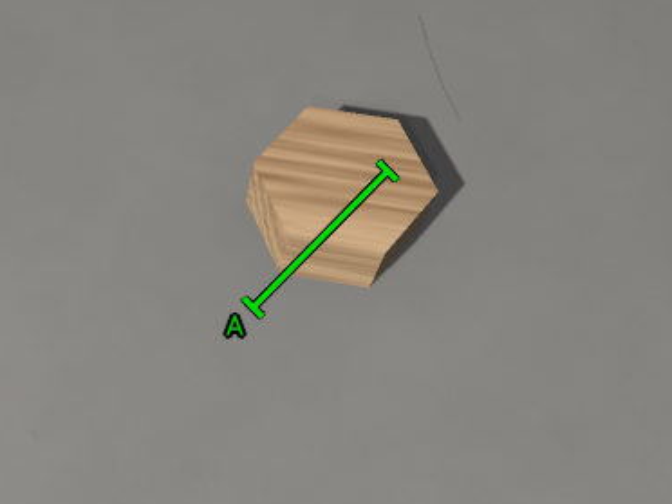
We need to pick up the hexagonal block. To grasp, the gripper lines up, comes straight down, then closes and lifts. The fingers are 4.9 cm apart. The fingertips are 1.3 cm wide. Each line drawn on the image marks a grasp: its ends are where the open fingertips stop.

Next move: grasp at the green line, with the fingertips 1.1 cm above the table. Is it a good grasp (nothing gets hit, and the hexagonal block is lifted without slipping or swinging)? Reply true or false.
false
